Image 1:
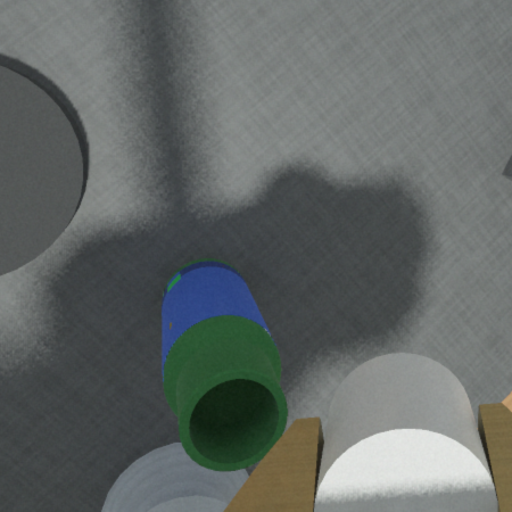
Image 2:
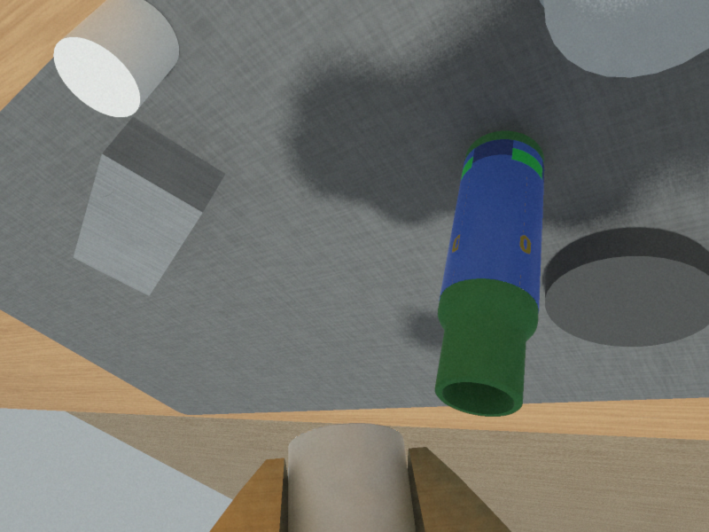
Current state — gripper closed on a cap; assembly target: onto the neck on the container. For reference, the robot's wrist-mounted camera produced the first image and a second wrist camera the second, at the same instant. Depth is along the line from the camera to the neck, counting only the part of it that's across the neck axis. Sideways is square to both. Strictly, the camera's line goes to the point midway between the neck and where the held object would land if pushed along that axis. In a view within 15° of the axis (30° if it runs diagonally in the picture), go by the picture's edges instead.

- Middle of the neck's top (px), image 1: (235, 421)
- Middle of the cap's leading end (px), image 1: (400, 420)
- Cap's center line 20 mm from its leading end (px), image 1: (405, 496)
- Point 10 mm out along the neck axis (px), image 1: (241, 449)
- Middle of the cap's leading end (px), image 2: (346, 443)
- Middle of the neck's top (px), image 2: (477, 398)
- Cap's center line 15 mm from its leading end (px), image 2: (351, 523)
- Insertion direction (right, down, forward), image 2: [0.25, -0.77, 0.58]
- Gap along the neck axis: 15.6 mm
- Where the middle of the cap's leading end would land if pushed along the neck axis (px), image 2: (363, 375)
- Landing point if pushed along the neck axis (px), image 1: (371, 383)

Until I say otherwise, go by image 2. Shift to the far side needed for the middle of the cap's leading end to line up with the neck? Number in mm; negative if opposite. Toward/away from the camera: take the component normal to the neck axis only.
-0.9

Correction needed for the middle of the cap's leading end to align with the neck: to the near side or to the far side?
Near side

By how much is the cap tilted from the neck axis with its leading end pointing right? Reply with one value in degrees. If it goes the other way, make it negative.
-18

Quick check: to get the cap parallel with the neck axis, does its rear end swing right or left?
Left

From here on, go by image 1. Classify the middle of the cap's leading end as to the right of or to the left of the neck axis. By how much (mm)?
Right, 24.0 mm

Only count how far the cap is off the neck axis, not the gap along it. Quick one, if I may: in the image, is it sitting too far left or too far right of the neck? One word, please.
right
